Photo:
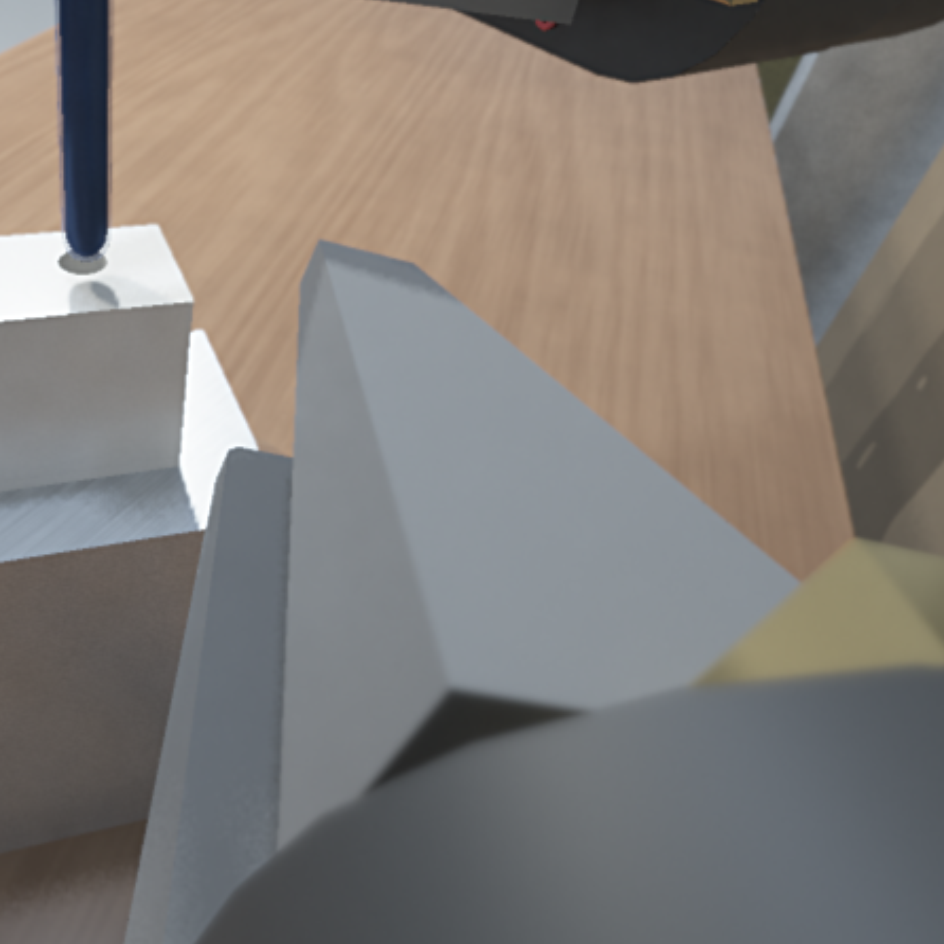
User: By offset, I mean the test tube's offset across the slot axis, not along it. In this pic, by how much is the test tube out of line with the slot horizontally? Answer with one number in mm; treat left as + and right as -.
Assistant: -1 mm
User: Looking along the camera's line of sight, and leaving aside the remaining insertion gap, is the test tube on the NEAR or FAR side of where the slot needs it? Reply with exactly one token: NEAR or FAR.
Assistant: NEAR
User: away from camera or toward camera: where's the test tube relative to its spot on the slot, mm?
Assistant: toward camera, 4 mm
